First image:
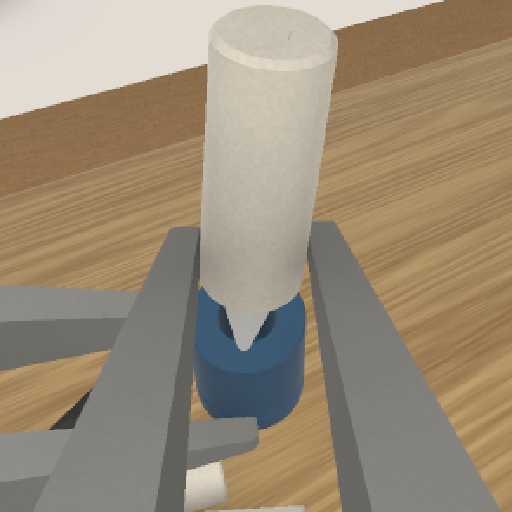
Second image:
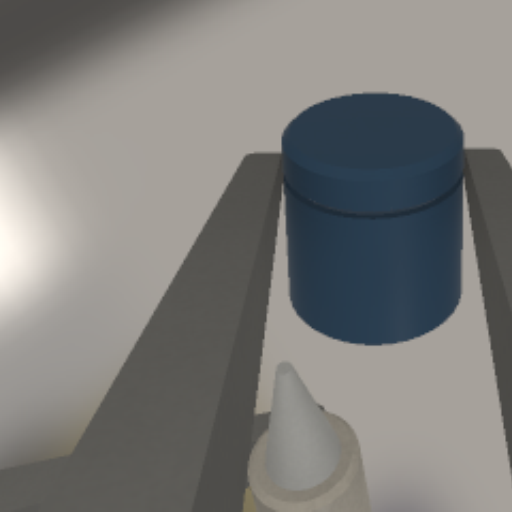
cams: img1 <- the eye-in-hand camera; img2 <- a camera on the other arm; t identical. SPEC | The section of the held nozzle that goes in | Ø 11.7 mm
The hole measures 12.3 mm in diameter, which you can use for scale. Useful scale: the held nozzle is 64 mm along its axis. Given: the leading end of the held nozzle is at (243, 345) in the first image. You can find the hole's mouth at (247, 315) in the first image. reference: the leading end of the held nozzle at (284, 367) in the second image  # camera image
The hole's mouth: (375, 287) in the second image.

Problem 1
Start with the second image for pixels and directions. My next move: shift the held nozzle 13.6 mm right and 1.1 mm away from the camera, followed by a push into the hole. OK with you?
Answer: No. Tilt the held nozzle's tail end 7° left and 6° towards the camera, pivoting on its tip. Then make that move, and guide it straight in.
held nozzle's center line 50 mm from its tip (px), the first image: (266, 118)
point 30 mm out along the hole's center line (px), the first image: (242, 219)
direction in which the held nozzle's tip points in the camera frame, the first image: [-0.08, 0.85, 0.52]
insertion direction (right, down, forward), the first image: [0.01, 0.78, 0.62]
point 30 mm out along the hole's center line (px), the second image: (378, 455)
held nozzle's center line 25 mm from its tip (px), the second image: (310, 485)
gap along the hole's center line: 11.8 mm
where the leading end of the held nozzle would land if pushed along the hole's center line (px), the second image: (280, 298)
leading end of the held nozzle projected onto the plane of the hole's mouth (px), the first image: (245, 378)
